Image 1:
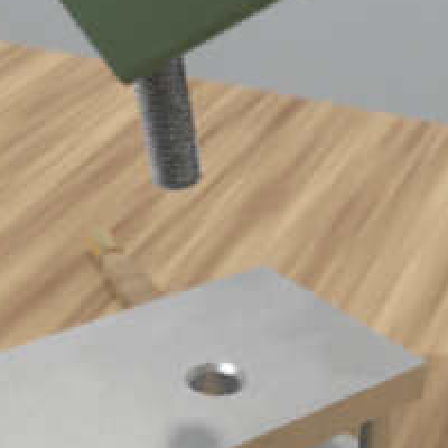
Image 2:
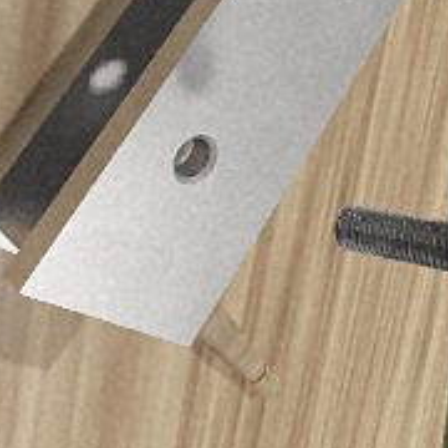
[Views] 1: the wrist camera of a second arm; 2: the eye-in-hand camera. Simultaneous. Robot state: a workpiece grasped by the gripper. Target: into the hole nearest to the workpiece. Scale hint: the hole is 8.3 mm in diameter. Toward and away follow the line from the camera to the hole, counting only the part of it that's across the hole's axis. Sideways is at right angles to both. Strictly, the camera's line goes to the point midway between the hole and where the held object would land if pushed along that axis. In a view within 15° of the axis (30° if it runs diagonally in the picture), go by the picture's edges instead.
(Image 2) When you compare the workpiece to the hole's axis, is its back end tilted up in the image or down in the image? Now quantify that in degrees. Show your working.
Tip at x=345, y=226
10 mm back along its center line: x=391, y=235
If it were straight, that would be at x=386, y=250
The difference has a component of 15.6 px up in the image
At about 6.1 px/mm, that's 15.6 / 6.1 = 2.6 mm
Its back end leans asin(2.6 / 10) = 15° that way, so its tip points down in the image
Answer: up, 15 degrees
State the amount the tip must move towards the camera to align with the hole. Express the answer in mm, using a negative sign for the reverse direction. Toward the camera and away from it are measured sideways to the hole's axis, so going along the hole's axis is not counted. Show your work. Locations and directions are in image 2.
Image 2: tip at x=345, y=226, hole at x=195, y=159
Image 1: tip at x=177, y=178, hole at x=216, y=379
Let g be the gap along the axis, d the offset away from image 2's camera, and s the offset downward in image 2
s ≈ -3.4 mm
In image 2 it looks 28.3 mm out along the axis: 0.67 g + 0.74 d + 0.01 s = 28.3
In image 1 it looks -7.5 mm across the axis (right is positive): -0.65 d + 0.76 s = -7.5
Solving: g = 33.9 mm, d = 7.6 mm
Answer: 7.6
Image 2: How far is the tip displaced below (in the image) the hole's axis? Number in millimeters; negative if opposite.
-3.4
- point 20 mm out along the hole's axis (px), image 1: x=222, y=271
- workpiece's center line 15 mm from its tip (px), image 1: x=162, y=94
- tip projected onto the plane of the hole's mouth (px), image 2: x=229, y=159
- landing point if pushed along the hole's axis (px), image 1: x=171, y=365
